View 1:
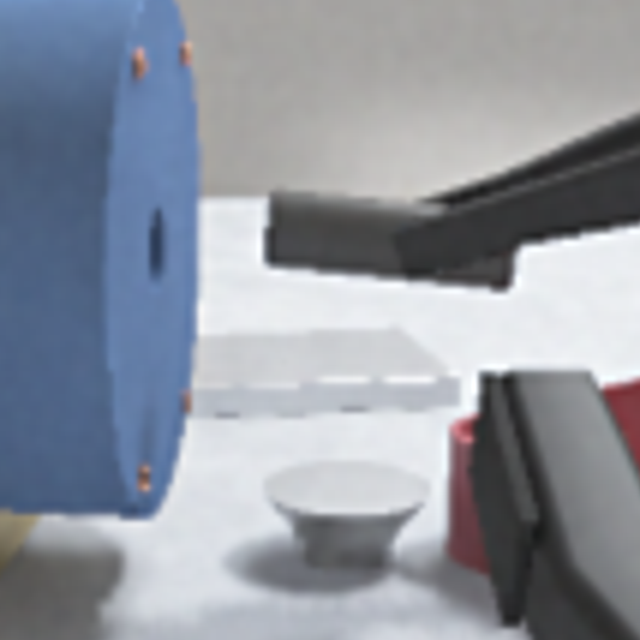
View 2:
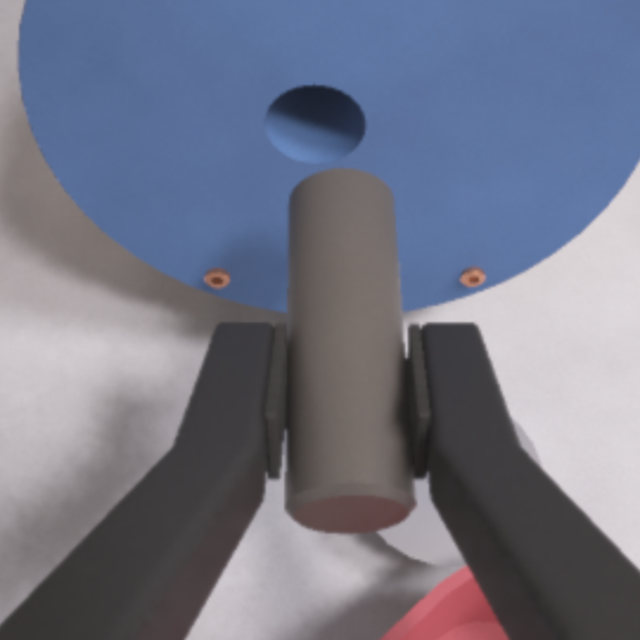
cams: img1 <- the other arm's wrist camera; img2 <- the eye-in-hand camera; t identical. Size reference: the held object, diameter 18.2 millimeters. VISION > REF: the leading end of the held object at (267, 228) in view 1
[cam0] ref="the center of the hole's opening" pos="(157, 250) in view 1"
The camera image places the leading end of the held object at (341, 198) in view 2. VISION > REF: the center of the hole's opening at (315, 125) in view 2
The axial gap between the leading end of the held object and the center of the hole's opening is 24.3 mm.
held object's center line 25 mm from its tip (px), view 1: (377, 239)
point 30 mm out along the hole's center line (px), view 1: (290, 253)
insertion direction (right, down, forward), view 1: [-0.99, -0.03, 0.12]
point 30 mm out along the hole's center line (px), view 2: (312, 241)
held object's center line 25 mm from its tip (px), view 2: (345, 321)
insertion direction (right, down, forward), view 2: [-0.02, -0.79, 0.61]
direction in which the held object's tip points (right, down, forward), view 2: [-0.04, -0.84, 0.55]
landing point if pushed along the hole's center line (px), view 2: (341, 106)
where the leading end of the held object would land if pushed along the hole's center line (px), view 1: (161, 226)
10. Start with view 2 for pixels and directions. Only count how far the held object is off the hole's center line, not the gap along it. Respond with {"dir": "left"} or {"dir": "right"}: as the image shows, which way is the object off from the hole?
{"dir": "right"}
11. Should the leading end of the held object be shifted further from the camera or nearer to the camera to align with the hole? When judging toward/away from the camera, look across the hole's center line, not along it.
further
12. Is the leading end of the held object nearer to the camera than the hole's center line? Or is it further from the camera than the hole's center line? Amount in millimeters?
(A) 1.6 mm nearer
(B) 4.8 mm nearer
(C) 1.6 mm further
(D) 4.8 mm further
B
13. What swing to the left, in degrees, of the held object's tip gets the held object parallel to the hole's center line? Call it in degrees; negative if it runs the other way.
-1
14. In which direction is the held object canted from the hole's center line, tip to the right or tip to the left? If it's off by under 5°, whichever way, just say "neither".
neither
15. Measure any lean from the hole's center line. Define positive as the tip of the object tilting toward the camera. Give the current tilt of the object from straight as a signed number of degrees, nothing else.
4
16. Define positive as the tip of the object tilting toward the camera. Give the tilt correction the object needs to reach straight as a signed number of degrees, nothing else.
-4
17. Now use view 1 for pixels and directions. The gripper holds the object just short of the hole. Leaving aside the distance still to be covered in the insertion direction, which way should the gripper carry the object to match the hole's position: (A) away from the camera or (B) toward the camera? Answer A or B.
B
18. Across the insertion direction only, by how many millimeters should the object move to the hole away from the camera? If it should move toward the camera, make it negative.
-4.1 mm
